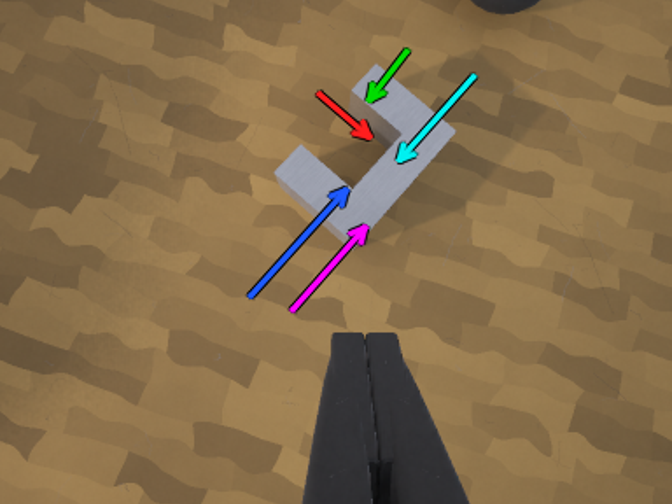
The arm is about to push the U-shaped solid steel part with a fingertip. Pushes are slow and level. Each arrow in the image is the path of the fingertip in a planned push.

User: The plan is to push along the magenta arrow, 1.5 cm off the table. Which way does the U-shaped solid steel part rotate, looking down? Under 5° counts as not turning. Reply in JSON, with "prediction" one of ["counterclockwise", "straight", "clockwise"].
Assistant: {"prediction": "counterclockwise"}
